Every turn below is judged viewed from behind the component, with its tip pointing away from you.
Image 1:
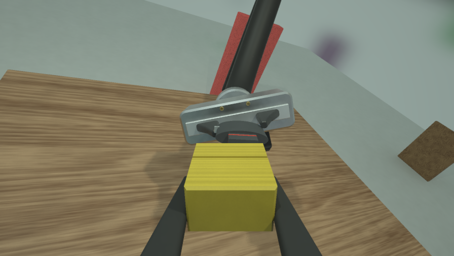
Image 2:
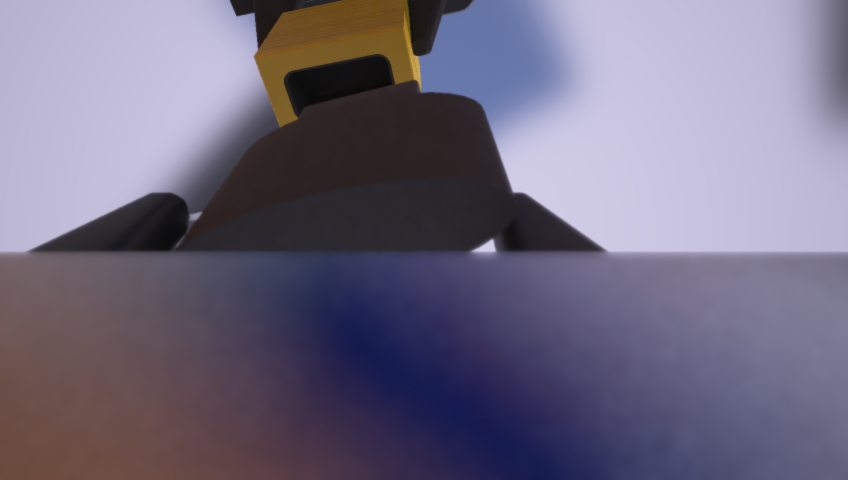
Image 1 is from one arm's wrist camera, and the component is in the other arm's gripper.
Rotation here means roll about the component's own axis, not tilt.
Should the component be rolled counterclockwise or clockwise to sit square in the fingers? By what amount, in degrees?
Clockwise, 13.7 degrees
